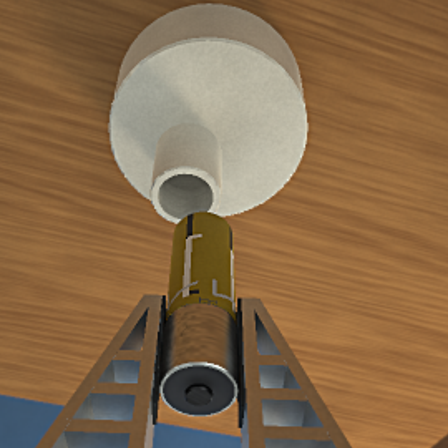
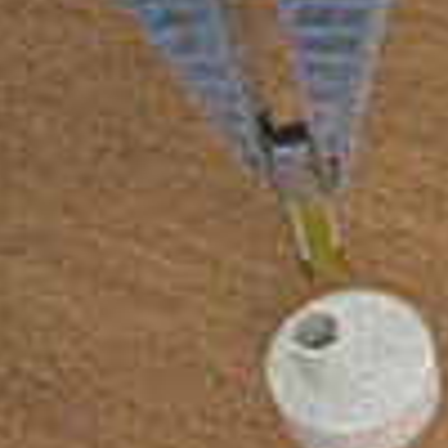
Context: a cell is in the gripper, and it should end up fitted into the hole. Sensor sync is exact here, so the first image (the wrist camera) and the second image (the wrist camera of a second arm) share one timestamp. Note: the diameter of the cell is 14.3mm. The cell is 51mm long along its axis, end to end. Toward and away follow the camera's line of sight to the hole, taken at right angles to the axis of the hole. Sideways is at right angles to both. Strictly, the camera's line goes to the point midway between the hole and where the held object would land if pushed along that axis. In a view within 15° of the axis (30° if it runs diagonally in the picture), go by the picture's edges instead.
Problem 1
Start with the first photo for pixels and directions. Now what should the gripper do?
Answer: Swing the cell's back end 8 degrees further from the camera, pivoting on its tip. Shift the cell 5 mm to the left and 7 mm further from the camera. Then guide it straight in.
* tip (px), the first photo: (203,237)
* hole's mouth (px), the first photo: (185,197)
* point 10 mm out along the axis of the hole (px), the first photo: (184,221)
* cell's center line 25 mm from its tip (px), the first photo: (201,303)
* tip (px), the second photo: (321,267)
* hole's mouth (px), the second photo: (315,330)
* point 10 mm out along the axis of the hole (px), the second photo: (309,311)
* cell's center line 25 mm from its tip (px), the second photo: (307,203)
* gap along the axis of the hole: 24 mm
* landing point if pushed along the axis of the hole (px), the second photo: (336,314)
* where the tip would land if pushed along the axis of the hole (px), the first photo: (205,177)
